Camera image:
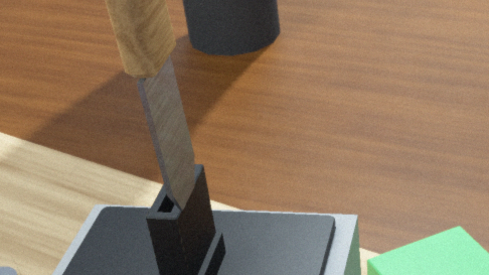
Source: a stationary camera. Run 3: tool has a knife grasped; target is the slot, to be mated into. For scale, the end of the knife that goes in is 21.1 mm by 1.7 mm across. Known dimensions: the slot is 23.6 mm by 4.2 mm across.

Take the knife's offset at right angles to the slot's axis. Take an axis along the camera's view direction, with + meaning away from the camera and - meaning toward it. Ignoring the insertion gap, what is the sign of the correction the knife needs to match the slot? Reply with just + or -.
+
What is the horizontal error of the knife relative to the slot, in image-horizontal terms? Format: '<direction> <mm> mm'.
right 2.9 mm
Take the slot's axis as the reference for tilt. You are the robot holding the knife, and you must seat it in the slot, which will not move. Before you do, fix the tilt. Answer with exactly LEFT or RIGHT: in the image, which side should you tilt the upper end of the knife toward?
RIGHT
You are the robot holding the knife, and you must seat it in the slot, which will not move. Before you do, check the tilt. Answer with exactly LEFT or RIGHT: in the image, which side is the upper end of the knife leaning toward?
LEFT
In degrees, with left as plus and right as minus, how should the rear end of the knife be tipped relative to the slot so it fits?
-2°
